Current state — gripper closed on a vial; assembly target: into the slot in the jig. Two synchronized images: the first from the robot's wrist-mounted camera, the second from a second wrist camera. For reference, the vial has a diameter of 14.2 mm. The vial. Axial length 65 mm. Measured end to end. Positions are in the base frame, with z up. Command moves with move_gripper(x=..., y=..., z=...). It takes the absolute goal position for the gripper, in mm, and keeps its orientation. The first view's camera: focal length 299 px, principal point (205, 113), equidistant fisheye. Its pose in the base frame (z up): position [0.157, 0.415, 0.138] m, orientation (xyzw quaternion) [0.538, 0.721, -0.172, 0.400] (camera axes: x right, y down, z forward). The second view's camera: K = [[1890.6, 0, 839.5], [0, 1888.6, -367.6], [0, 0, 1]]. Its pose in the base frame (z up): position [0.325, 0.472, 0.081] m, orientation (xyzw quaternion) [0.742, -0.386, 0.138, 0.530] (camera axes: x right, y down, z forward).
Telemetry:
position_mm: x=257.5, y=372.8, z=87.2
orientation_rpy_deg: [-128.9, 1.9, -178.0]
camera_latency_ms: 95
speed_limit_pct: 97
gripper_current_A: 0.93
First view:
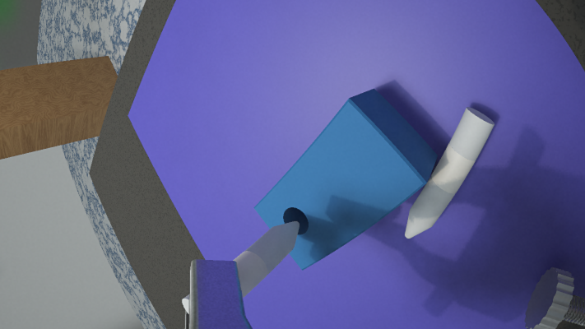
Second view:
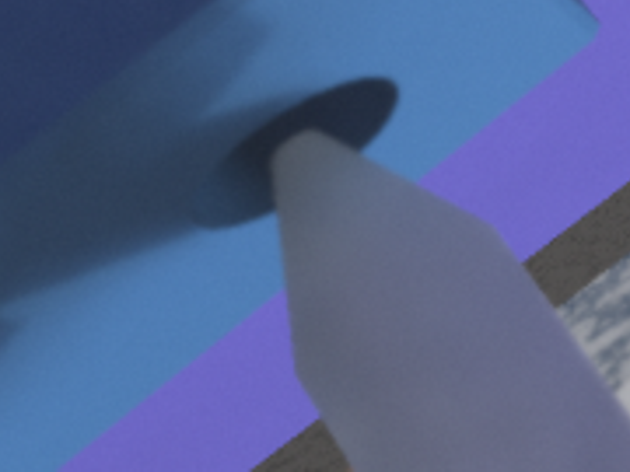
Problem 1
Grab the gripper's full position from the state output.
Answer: x=257.5, y=372.8, z=87.2
